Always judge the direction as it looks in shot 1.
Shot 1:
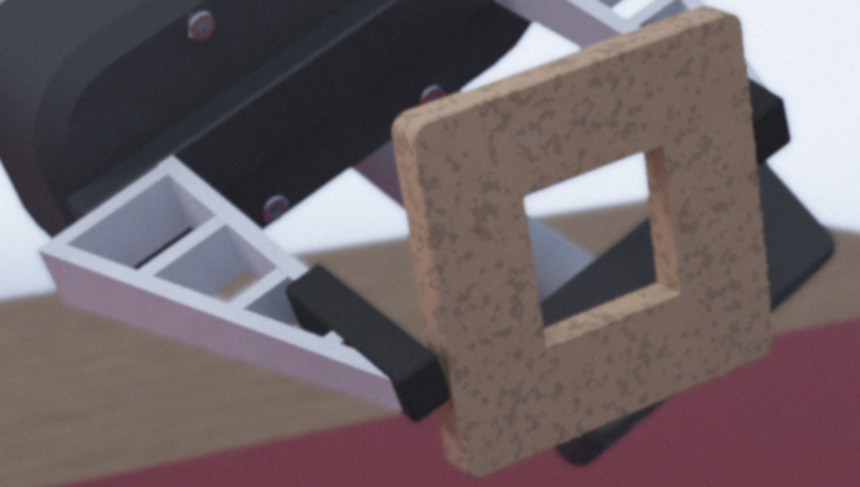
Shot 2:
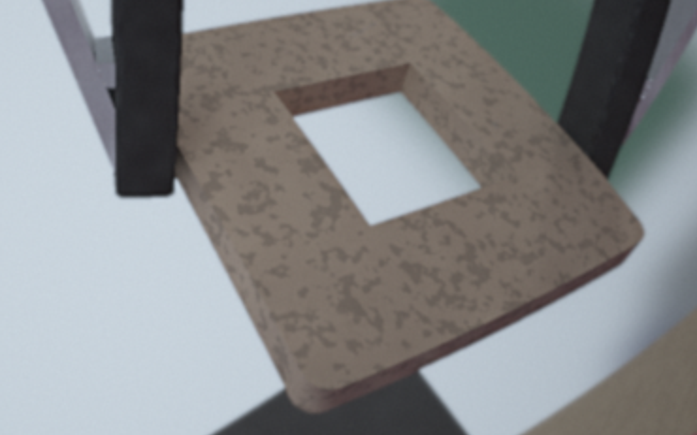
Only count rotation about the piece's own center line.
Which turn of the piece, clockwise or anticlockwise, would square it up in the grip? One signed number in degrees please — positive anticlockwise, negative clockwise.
15

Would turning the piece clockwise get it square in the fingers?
No
